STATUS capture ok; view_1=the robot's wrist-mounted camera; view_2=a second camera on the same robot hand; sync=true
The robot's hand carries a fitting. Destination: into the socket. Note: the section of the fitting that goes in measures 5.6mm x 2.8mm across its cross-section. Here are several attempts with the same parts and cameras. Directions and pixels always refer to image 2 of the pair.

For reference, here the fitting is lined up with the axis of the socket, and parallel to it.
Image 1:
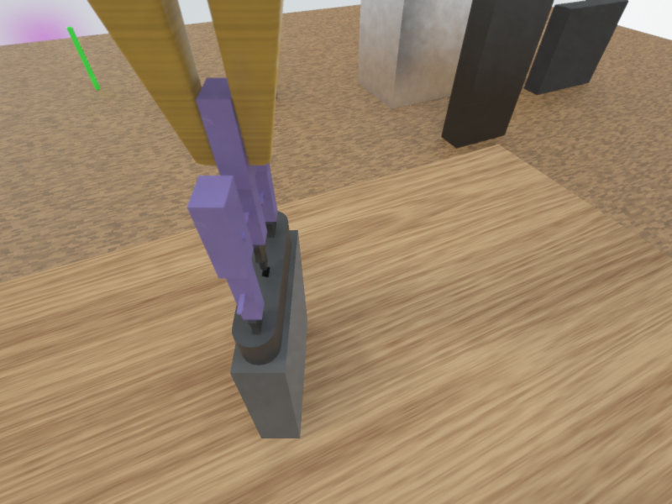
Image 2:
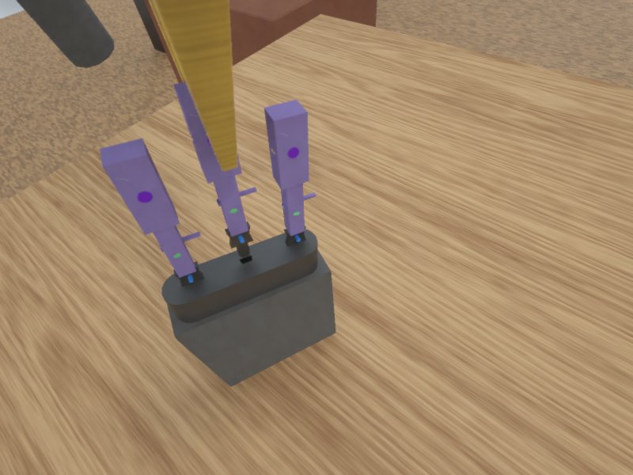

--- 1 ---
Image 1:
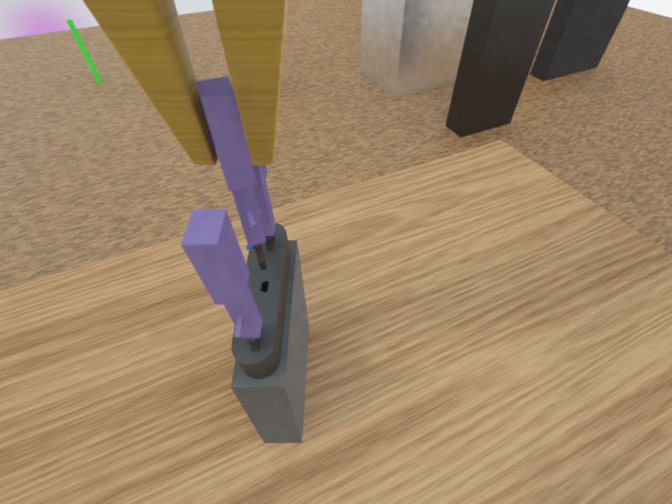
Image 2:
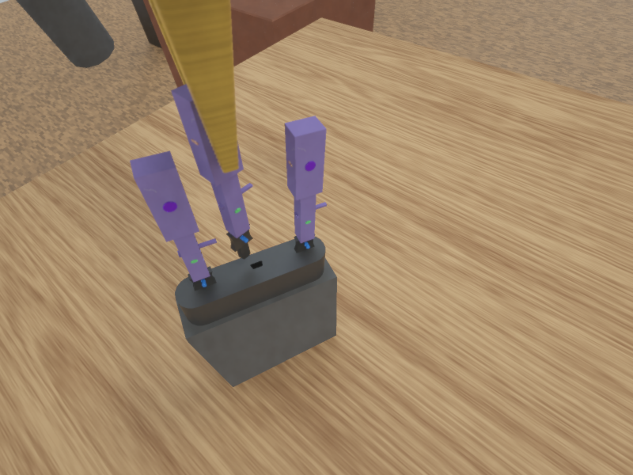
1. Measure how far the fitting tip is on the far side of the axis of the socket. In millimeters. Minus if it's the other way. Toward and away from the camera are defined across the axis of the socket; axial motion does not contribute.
-0.4
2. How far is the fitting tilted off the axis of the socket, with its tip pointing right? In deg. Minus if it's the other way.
2
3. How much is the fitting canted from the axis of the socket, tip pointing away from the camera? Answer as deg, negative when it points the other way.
-1
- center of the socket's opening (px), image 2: (256,265)

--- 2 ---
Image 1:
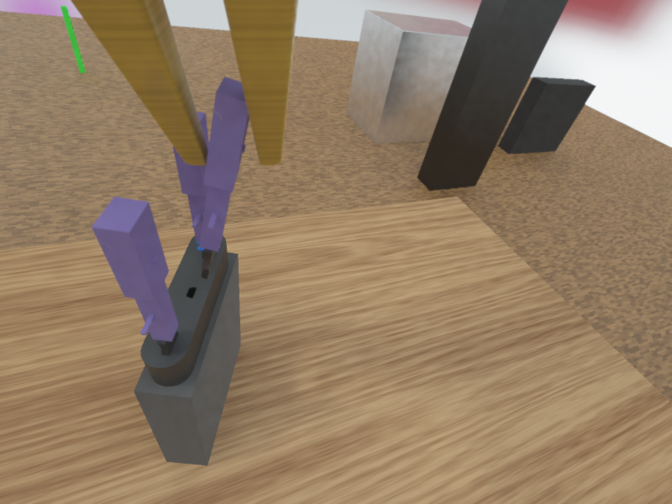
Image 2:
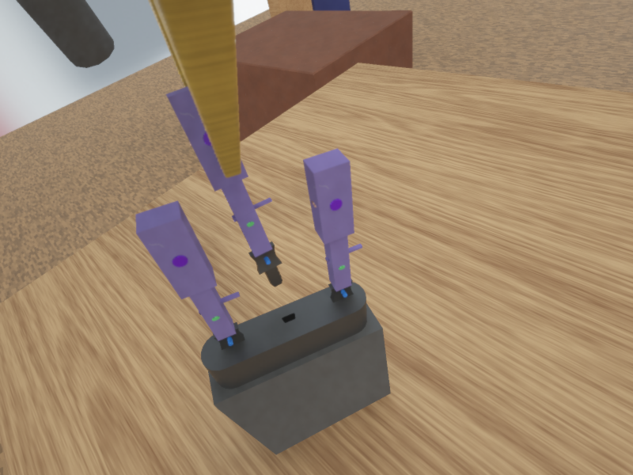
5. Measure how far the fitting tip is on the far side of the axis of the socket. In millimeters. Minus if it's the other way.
8.0
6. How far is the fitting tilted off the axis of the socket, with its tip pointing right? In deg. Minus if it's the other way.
5
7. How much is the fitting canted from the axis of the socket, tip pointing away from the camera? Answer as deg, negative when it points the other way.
-11
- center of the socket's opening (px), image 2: (289,318)
